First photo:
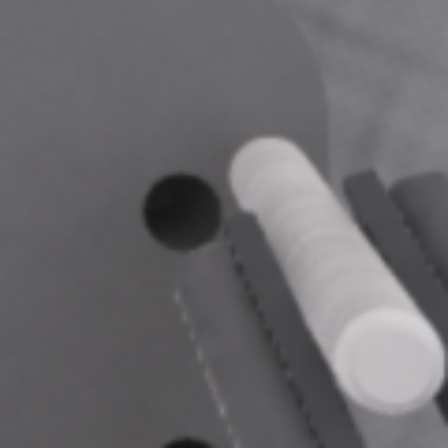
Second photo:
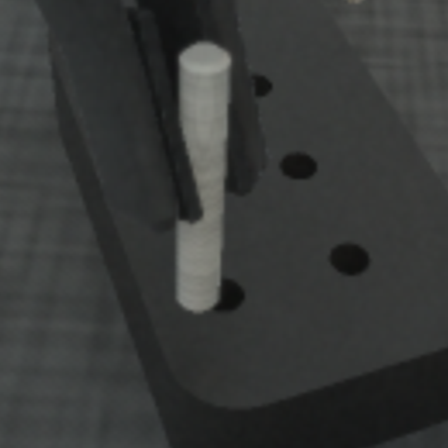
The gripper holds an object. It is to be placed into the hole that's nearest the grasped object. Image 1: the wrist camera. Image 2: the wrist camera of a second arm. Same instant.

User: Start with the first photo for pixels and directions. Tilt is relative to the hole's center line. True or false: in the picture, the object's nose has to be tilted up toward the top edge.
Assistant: False
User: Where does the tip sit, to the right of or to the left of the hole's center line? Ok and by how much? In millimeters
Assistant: right, 4 mm
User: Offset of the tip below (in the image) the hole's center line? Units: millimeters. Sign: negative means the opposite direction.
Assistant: -3
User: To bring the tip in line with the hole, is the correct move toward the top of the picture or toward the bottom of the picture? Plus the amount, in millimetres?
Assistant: down, 3 mm
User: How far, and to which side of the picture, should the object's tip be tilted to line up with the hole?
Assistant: 3.1° to the left
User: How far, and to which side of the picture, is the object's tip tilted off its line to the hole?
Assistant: 3.1° to the right
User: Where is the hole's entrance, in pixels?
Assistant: [182, 212]
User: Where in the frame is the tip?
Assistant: [268, 174]
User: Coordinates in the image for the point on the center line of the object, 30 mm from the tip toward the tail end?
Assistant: [378, 343]
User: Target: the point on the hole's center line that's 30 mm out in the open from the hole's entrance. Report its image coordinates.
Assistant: [293, 321]
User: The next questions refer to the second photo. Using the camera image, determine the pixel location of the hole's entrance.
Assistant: [223, 295]
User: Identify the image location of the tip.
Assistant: [197, 299]
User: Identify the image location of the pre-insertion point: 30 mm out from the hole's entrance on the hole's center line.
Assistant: [229, 110]
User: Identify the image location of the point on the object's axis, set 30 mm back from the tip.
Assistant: [204, 79]
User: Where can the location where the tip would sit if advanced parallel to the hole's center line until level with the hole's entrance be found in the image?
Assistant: [197, 326]
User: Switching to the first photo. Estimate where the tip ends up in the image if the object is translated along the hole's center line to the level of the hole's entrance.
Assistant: [250, 161]
